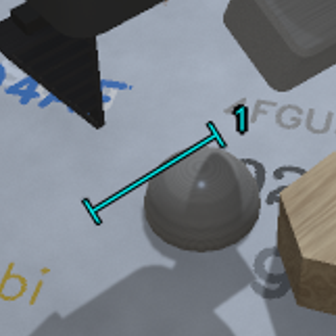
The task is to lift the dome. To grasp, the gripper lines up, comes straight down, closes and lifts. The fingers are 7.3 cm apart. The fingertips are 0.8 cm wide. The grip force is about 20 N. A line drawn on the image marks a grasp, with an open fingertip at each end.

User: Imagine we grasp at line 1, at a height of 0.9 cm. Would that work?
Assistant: No
